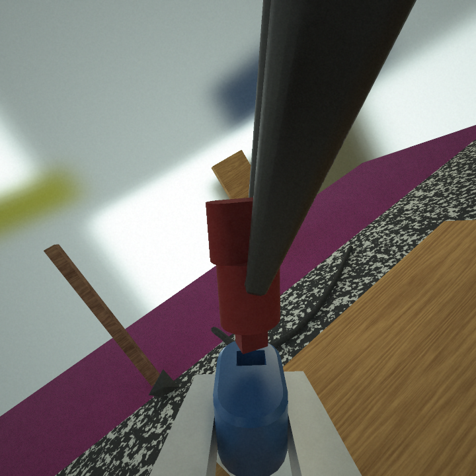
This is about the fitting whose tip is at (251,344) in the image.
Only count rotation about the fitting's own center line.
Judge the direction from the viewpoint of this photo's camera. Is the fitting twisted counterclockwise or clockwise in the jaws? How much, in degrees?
counterclockwise, 22 degrees
